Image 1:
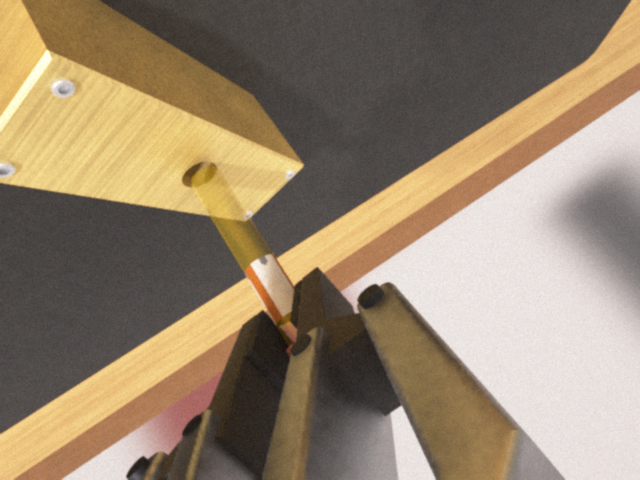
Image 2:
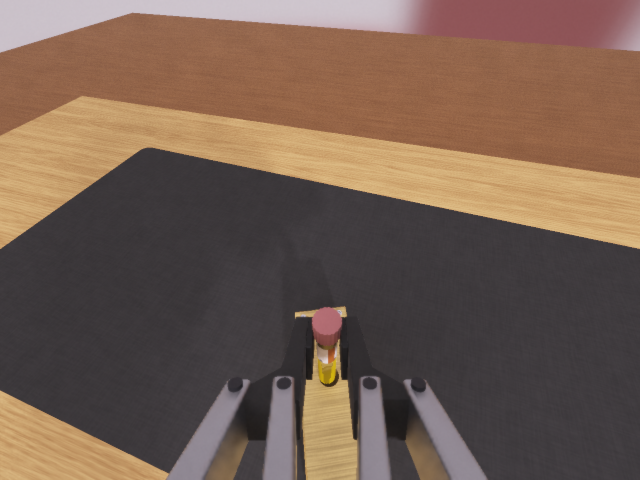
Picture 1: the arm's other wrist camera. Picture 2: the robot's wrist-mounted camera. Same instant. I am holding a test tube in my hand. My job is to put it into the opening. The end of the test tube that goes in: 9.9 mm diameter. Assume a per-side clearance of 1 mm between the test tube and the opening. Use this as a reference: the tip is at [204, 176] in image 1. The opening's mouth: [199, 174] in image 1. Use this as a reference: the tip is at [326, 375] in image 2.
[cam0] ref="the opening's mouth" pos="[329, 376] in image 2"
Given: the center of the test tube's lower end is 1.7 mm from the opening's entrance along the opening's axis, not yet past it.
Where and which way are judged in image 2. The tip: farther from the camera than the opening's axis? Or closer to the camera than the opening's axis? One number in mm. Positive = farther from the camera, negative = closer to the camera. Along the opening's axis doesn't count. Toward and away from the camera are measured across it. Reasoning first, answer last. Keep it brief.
Image 2: tip at [326, 375], opening at [329, 376]
Image 1: tip at [204, 176], opening at [199, 174]
Let g be the gap along the axis, d the offset away from image 2's camera, and s the offset to the right in image 2
s ≈ -1.2 mm
In image 2 it looks 0.5 mm out along the axis: 0.28 g + 0.96 d + 0.01 s = 0.5
In image 1 it looks 1.2 mm out along the axis: 0.83 g + 0.52 d + 0.19 s = 1.2
Solving: g = 1.7 mm, d = 0.0 mm
Final answer: 0.0
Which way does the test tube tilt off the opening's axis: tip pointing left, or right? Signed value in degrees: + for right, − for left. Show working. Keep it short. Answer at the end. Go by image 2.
Tip at [326, 375]
50 mm back along its center line: [326, 341]
If it were straight, that would be at [326, 341]
The difference has a component of 0.0 px right
At about 2.16 px/mm, that's 0.0 / 2.16 = 0.0 mm
Its tail end leans asin(0.0 / 50) = 0° that way
Final answer: 0
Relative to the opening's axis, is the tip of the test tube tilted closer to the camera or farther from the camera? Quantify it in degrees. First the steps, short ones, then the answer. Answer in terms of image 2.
Tip at [326, 375]
50 mm back along its center line: [326, 341]
If it were straight, that would be at [326, 341]
The difference has a component of 0.0 px farther from the camera
At about 2.12 px/mm, that's 0.0 / 2.12 = 0.0 mm
Its tail end leans asin(0.0 / 50) = 0° that way
Final answer: 0 degrees
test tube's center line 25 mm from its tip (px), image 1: [243, 237]
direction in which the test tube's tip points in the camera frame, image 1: [-0.54, -0.77, 0.33]
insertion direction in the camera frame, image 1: [-0.54, -0.77, 0.33]
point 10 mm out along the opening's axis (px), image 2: [329, 370]
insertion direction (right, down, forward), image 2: [0.00, 0.67, 0.74]
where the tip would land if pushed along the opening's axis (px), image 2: [326, 376]
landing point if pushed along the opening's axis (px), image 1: [202, 172]
